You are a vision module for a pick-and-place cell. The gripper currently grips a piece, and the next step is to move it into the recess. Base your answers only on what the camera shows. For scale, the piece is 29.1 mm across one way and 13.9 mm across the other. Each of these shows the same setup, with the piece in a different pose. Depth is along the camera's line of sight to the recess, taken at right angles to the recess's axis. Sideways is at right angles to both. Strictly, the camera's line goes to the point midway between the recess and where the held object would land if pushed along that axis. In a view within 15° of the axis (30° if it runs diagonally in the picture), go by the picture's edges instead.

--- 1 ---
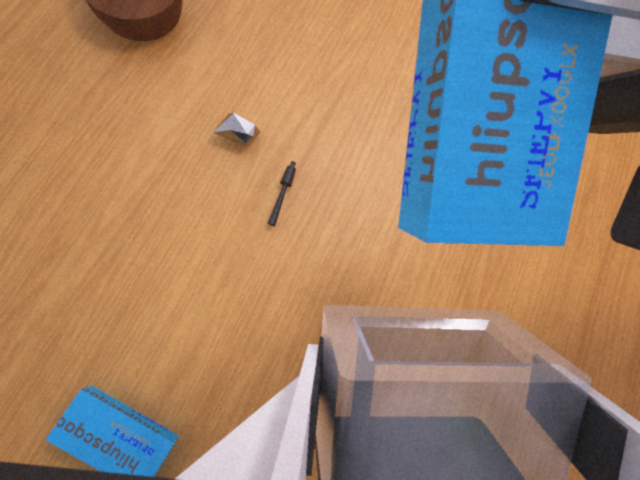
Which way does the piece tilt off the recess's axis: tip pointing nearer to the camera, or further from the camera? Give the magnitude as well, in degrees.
0°

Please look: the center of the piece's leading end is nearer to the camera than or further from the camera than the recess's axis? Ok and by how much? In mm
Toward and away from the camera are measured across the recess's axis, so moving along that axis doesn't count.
further, 2 mm

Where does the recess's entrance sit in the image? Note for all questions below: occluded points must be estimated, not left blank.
[437, 337]

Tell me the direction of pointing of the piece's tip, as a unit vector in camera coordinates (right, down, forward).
[-0.06, 0.97, 0.21]

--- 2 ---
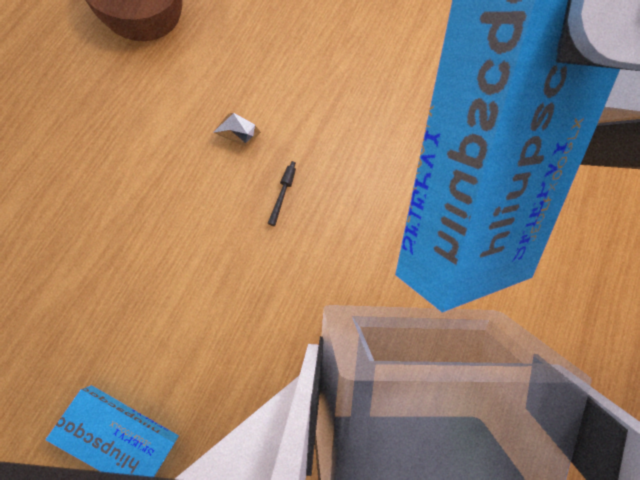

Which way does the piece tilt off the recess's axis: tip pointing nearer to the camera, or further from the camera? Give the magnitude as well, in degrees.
further, 15°

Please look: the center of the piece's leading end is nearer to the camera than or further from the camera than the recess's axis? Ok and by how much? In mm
further, 6 mm

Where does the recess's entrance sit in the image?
[437, 337]

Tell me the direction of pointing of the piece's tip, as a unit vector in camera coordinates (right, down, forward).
[-0.08, 0.88, 0.48]

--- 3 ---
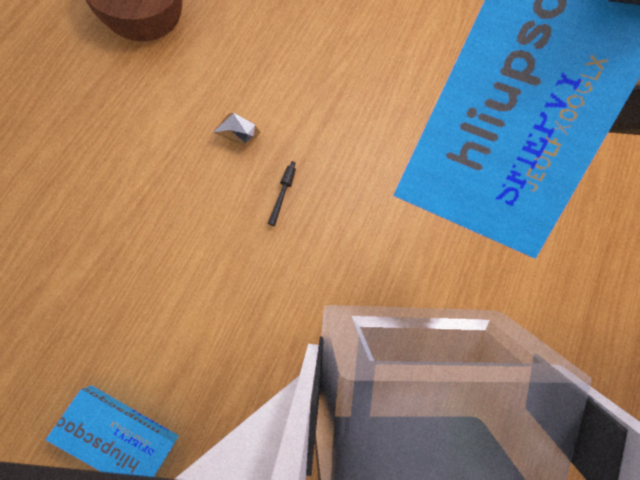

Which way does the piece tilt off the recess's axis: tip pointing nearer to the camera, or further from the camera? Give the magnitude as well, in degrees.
nearer, 7°

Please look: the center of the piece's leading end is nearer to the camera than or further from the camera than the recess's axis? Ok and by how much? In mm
further, 4 mm

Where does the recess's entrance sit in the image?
[437, 337]

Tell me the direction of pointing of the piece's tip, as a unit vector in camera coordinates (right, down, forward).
[-0.39, 0.90, 0.20]

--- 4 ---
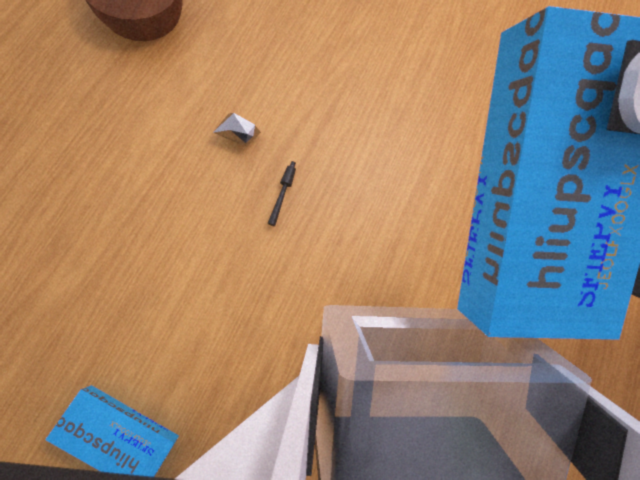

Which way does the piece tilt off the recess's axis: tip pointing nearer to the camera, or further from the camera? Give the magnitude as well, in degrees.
0°

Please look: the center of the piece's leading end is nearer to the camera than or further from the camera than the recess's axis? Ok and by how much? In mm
further, 12 mm

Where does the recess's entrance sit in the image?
[437, 337]

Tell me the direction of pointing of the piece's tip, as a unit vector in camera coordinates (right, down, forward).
[-0.07, 0.97, 0.22]

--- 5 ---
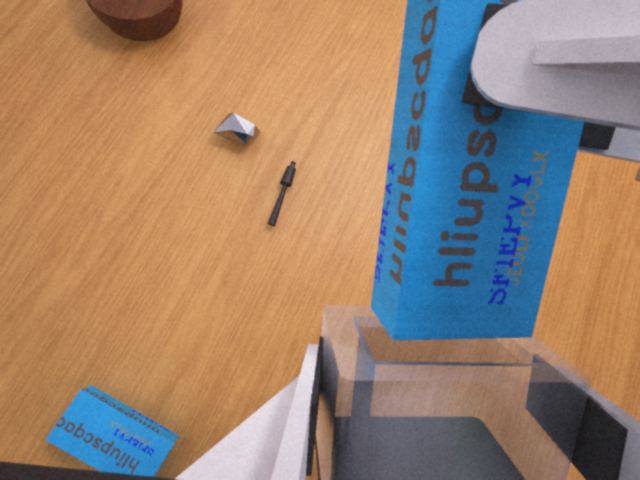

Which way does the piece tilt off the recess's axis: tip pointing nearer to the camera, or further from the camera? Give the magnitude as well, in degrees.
further, 2°

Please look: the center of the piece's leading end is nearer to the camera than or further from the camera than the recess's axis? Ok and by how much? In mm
nearer, 3 mm

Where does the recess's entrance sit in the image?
[437, 337]

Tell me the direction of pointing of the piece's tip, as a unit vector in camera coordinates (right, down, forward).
[-0.08, 0.96, 0.25]

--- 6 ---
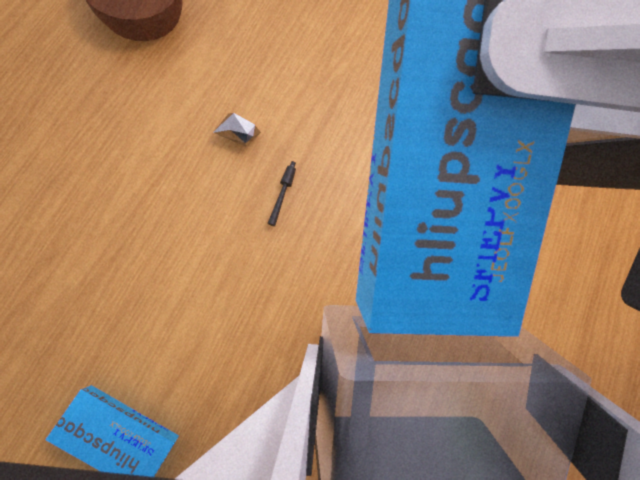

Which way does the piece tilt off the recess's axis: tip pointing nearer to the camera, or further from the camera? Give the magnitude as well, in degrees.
further, 3°

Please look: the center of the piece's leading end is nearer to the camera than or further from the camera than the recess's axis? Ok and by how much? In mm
nearer, 6 mm

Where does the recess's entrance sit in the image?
[437, 337]

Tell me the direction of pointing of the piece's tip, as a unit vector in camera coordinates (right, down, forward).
[-0.08, 0.96, 0.27]

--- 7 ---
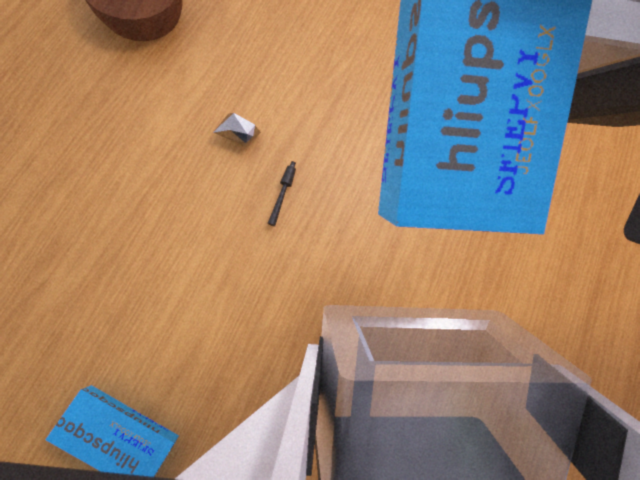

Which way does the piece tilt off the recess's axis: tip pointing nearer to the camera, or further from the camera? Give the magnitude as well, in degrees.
0°

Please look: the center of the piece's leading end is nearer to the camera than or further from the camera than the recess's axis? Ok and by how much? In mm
0 mm

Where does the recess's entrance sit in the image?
[437, 337]

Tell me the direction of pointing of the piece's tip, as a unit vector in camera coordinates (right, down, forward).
[-0.07, 0.97, 0.22]

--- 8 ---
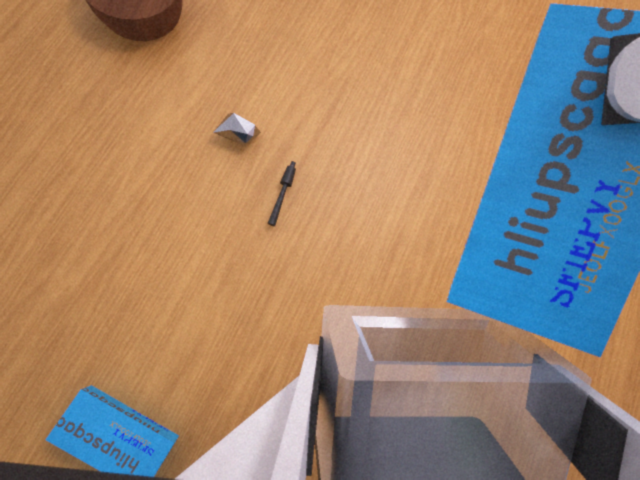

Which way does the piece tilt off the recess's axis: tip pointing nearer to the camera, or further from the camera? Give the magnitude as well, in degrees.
nearer, 5°

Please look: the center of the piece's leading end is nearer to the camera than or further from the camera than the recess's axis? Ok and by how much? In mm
further, 8 mm

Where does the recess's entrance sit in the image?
[437, 337]

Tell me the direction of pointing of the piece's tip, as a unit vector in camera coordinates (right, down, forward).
[-0.25, 0.95, 0.20]
